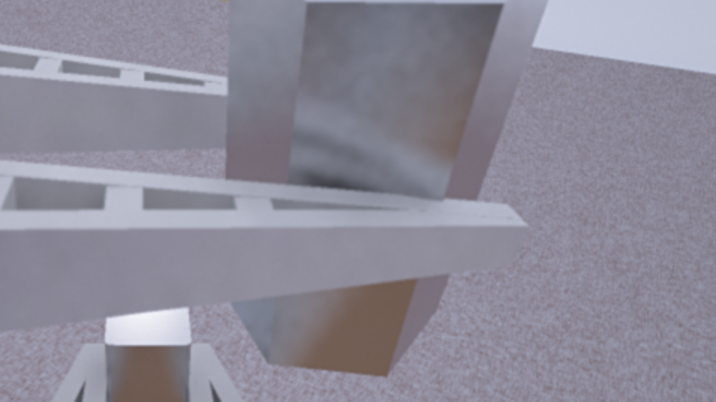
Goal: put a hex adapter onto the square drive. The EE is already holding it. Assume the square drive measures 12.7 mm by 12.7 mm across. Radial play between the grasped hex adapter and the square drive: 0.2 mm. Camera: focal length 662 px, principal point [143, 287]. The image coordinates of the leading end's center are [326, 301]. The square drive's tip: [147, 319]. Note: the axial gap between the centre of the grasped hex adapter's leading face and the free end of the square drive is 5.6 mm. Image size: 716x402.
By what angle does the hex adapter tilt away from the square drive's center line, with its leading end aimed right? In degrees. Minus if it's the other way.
1.9
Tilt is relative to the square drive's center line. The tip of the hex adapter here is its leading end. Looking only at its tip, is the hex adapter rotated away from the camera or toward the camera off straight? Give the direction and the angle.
Away from the camera, 12.1°
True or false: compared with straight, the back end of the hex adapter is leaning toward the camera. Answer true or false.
true
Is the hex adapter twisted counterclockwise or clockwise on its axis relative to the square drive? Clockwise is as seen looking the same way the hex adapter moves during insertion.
counterclockwise
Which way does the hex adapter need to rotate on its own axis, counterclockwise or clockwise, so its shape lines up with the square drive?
clockwise
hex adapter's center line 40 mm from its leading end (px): [376, 30]
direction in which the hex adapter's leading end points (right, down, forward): [0.07, 0.71, 0.70]
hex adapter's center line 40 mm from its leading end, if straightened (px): [381, 6]
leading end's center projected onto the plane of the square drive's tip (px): [320, 332]
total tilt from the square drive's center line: 12.3°
